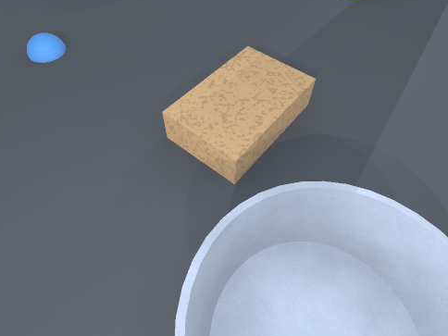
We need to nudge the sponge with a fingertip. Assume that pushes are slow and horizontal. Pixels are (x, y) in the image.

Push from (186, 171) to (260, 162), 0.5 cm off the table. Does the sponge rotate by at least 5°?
Yes.
